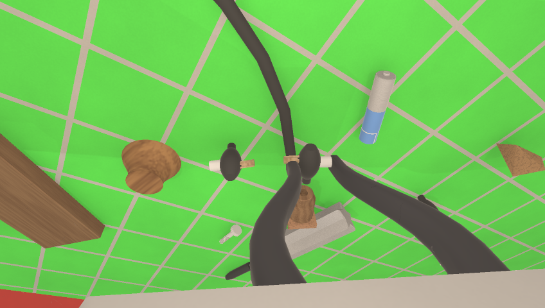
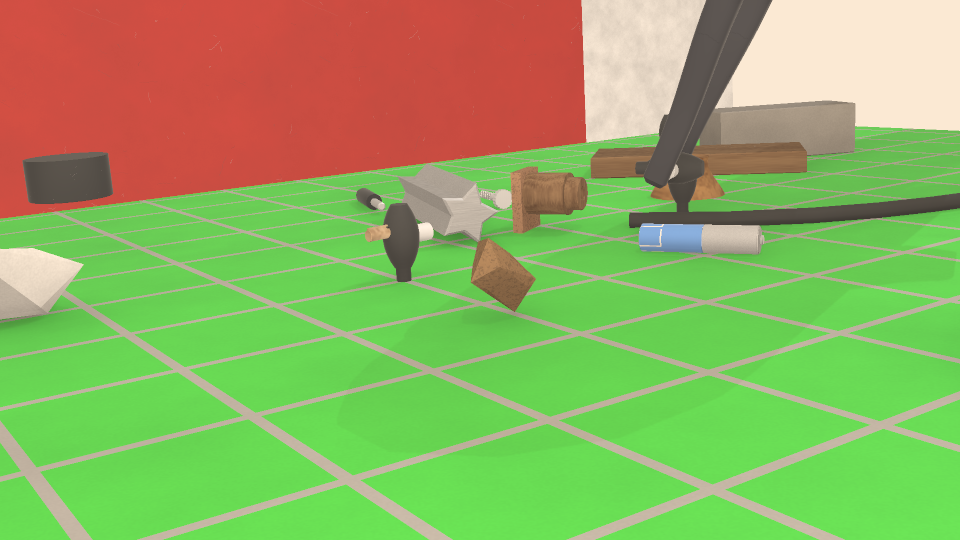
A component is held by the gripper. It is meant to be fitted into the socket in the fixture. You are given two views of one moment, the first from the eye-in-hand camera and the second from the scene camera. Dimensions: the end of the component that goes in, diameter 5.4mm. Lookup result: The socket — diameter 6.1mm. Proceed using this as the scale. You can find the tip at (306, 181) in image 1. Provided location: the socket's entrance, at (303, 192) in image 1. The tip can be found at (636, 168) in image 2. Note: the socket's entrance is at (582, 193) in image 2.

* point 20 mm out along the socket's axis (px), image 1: (305, 172)
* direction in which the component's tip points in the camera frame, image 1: [-0.01, 0.73, 0.68]
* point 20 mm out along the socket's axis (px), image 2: (628, 194)
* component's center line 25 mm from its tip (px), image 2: (696, 168)
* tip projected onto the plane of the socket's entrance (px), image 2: (583, 168)
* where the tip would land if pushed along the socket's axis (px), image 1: (303, 205)
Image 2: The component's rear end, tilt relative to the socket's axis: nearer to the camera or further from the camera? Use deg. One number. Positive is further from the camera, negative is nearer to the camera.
0
